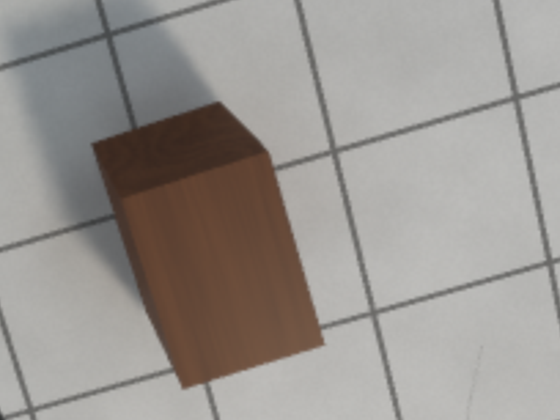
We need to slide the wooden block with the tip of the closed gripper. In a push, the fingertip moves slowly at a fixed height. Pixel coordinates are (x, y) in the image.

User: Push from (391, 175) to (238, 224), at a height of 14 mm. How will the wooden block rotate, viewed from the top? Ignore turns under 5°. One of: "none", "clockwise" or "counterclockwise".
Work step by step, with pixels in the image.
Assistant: In the image, it goes mostly left.
The center of mass is at (201, 238).
The push's line passes through the center of mass.
Pushing left, through the center of mass, slides it with almost no turn.
Answer: none
